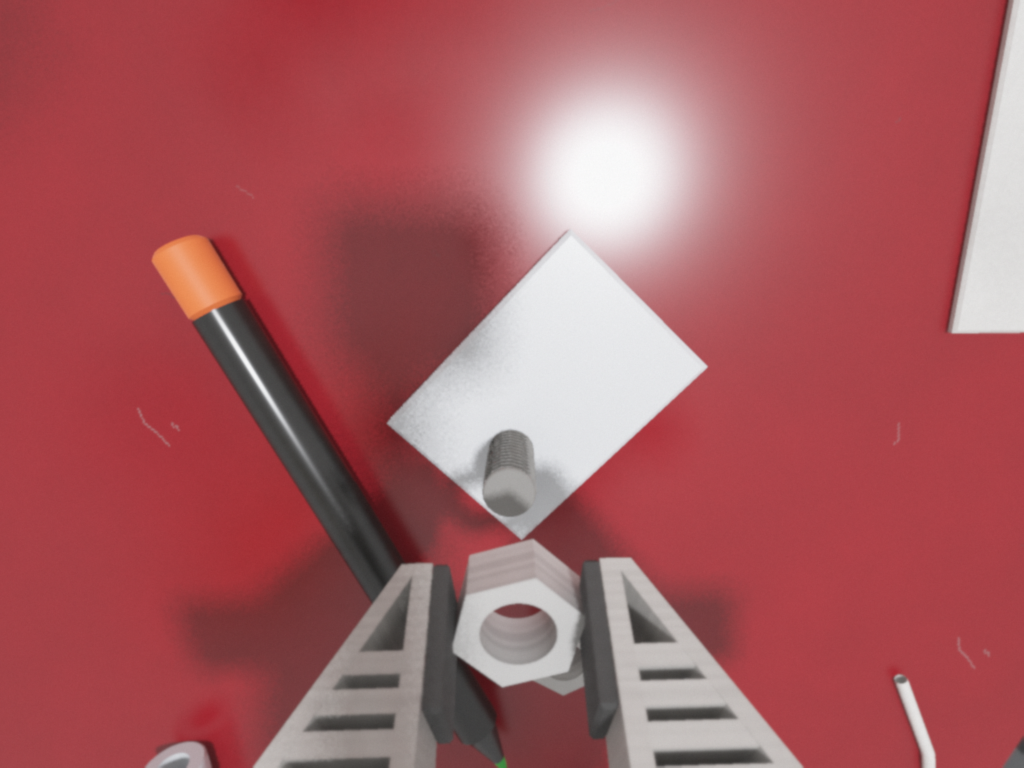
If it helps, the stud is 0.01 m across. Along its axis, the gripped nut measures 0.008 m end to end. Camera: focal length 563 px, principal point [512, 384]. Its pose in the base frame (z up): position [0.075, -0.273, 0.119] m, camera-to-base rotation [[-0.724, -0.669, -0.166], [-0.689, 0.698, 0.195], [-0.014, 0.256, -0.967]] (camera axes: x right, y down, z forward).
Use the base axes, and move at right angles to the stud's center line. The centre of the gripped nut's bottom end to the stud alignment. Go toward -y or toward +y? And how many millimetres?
2.7 mm -y
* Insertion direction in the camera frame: [0.01, -0.26, 0.97]

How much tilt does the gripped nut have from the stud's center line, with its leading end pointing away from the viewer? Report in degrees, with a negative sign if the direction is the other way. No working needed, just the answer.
-5

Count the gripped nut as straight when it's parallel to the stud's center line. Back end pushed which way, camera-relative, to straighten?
Toward the camera.
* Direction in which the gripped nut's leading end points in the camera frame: [-0.01, -0.34, 0.94]

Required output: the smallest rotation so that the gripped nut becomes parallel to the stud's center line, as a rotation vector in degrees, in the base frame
[3, 5, 0]
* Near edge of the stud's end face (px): [509, 468]

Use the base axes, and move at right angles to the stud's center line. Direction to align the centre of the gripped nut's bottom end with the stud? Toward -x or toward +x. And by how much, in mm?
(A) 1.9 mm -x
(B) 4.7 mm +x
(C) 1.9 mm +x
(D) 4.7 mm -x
B
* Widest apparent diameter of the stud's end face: 54 px
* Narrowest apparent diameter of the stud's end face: 49 px
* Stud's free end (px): [509, 493]

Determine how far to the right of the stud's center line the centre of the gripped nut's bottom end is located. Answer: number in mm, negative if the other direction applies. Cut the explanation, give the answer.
1.7
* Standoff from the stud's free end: 20.9 mm
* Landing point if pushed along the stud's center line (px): [517, 519]

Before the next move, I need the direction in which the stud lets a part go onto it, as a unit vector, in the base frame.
[0.00, 0.00, -1.00]
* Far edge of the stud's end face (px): [508, 517]
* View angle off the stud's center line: 26°
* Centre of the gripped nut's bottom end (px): [517, 590]
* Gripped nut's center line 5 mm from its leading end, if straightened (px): [517, 612]
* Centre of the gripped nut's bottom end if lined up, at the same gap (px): [506, 558]

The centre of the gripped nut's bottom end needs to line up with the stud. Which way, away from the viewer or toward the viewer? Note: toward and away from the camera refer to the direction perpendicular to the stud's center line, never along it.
Toward
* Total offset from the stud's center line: 5.4 mm
